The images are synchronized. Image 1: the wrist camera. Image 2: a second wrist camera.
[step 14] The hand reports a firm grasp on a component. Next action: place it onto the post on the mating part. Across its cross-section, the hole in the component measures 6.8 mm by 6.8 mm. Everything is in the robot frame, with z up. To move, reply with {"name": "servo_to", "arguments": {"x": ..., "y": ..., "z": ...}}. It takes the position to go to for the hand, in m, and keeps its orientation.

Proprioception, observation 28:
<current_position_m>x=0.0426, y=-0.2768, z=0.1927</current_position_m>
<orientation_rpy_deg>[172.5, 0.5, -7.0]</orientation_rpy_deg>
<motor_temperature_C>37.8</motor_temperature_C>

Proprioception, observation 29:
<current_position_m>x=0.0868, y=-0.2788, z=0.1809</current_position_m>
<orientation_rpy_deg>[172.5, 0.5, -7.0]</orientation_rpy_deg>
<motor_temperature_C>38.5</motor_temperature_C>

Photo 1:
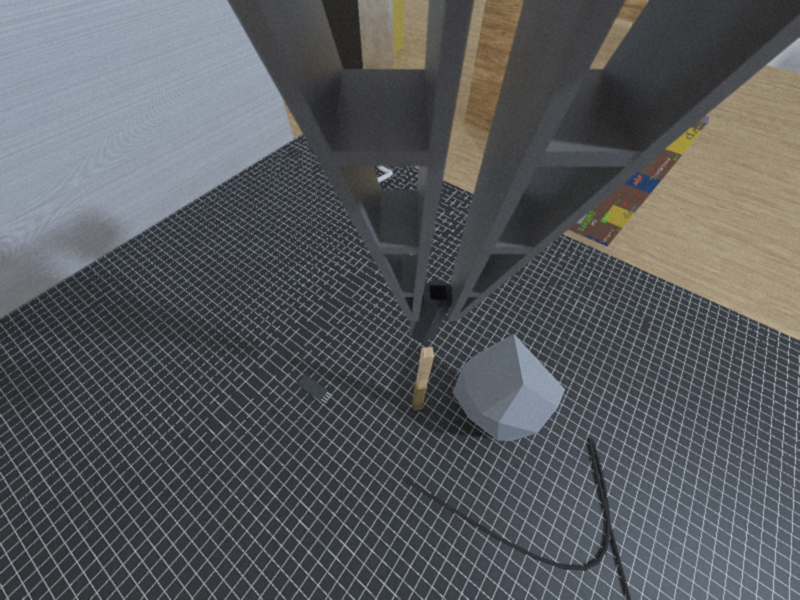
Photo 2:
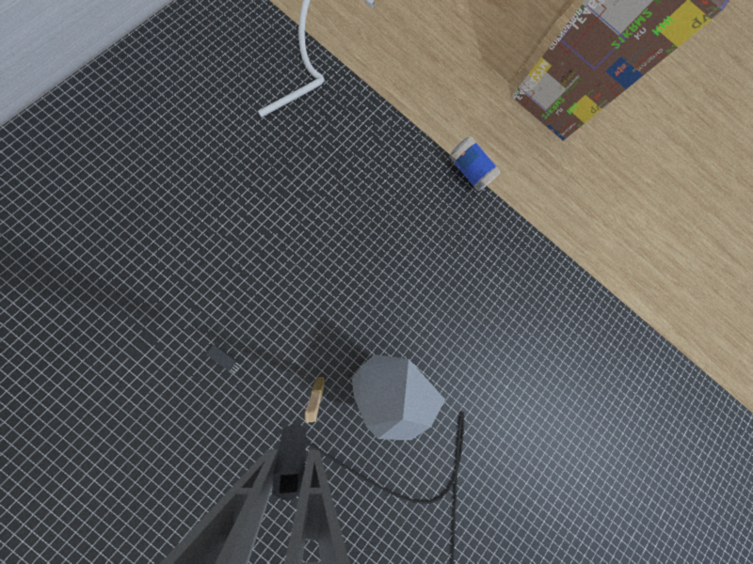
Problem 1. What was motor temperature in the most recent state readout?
38.5 C
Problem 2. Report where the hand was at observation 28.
x=0.0426, y=-0.2768, z=0.1927
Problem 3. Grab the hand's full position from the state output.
x=0.0868, y=-0.2788, z=0.1809
